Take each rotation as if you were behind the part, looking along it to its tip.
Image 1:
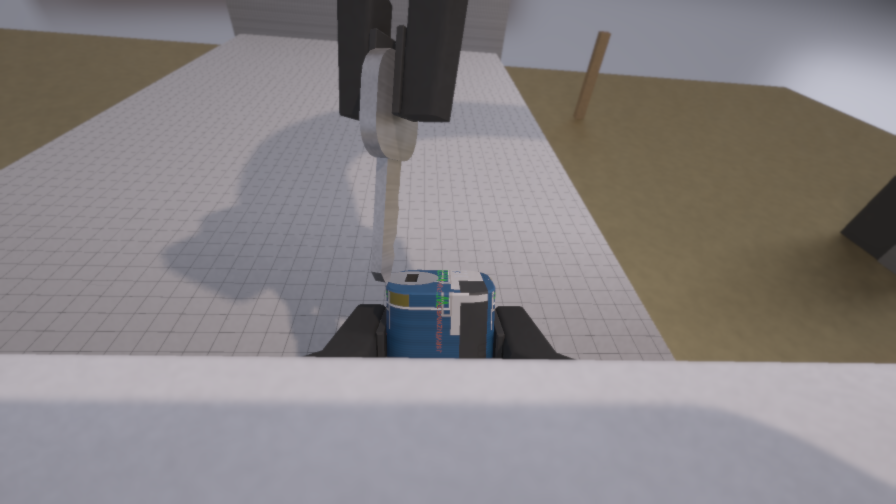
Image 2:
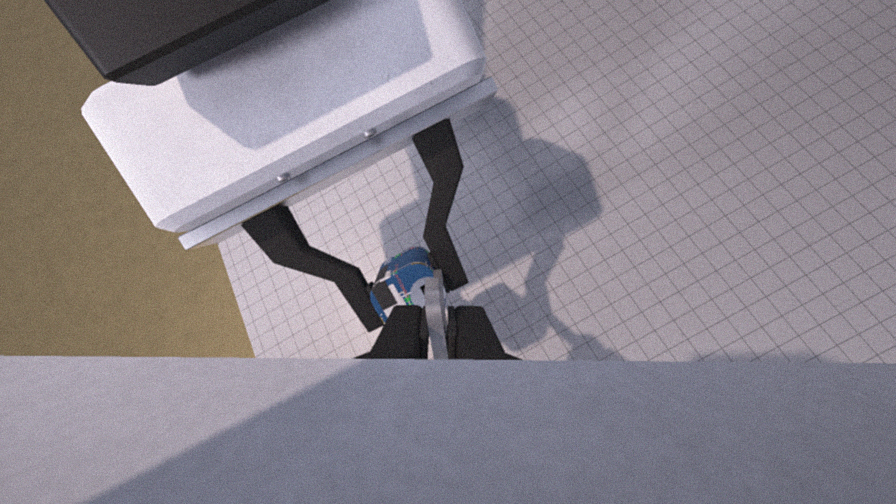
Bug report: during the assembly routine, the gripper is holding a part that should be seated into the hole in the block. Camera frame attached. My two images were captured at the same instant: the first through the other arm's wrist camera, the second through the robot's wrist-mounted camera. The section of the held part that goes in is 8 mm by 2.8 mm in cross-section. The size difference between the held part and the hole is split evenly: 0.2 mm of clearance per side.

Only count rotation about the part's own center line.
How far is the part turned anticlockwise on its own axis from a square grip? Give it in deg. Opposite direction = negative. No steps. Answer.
9.5
